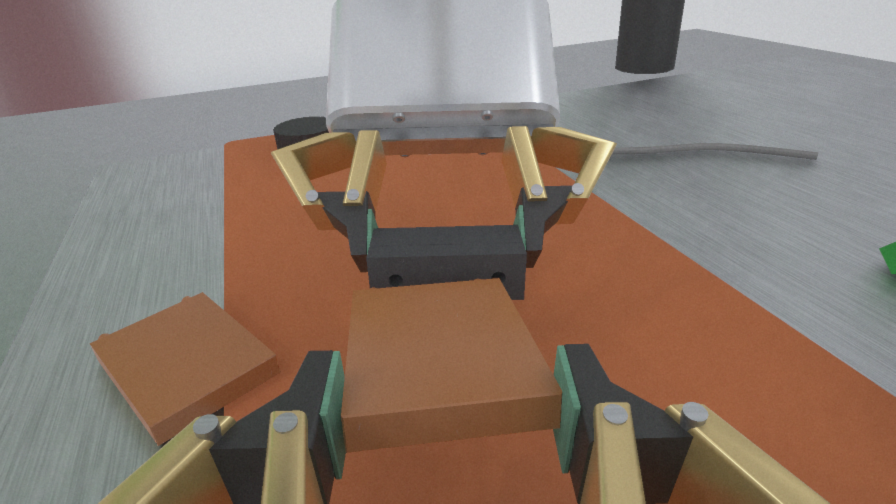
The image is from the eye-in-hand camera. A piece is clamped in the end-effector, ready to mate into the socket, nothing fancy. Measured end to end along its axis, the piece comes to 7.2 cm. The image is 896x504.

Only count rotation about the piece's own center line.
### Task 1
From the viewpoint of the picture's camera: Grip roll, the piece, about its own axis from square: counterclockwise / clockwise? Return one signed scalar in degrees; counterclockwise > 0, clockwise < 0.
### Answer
0.8
